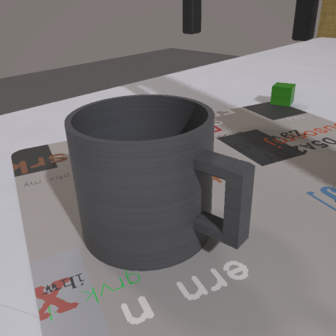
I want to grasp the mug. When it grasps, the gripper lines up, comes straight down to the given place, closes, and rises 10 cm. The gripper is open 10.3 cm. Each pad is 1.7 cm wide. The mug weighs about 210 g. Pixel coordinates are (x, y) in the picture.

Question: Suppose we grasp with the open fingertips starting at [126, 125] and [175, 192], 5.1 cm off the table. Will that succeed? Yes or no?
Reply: Yes
